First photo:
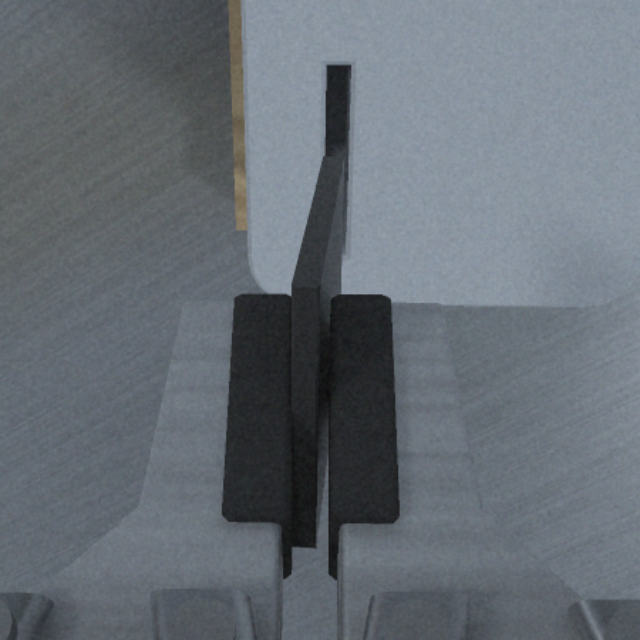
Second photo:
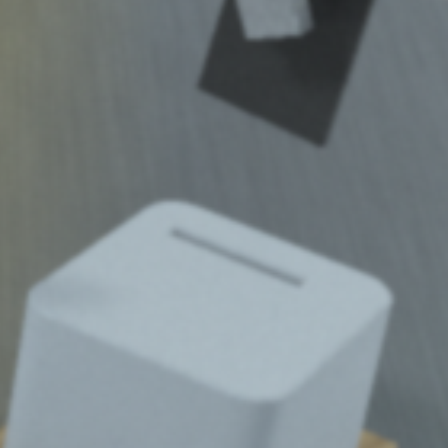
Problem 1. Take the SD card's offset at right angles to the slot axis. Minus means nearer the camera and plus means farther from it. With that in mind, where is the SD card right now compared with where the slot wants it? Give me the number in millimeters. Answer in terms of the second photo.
+1.1 mm

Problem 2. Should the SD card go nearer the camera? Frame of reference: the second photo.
Yes

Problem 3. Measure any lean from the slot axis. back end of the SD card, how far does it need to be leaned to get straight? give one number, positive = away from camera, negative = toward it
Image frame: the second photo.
-2°

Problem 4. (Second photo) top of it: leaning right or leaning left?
right

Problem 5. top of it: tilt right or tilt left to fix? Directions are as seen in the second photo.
left
